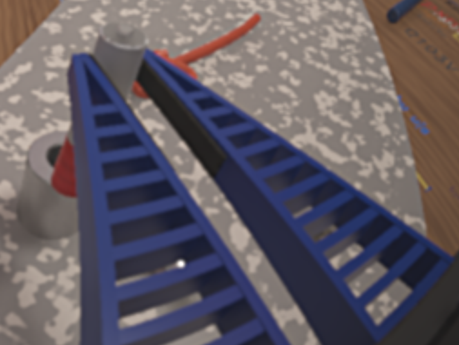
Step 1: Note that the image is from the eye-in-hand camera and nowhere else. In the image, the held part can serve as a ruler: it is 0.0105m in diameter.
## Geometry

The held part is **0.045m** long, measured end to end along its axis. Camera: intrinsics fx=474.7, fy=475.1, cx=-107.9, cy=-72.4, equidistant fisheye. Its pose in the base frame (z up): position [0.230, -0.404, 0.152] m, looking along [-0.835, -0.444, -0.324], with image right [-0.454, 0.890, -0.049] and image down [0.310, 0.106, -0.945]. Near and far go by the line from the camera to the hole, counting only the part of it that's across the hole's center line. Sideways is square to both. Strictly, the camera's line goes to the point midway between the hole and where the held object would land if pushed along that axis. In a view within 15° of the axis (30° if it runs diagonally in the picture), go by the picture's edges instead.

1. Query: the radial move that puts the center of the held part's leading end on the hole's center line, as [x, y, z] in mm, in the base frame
[-16.7, -2.8, 0.0]

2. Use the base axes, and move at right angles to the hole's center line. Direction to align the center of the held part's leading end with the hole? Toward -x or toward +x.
-x

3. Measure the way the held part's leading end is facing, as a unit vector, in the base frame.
[0.06, -0.09, -0.99]

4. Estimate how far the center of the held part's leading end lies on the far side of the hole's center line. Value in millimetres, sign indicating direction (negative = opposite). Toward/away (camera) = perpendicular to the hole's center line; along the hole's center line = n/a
-16.7

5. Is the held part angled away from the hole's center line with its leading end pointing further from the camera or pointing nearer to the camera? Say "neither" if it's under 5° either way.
neither

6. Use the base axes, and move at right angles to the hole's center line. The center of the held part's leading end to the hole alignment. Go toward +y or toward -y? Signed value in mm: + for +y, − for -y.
-2.8
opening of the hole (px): [66, 156]
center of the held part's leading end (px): [70, 183]
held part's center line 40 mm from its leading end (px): [119, 50]
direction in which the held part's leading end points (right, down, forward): [-0.06, 0.95, 0.32]
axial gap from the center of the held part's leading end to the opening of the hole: 7.7 mm
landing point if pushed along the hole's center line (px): [64, 201]
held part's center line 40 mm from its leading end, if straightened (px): [100, 52]
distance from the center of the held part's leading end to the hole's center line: 17.0 mm
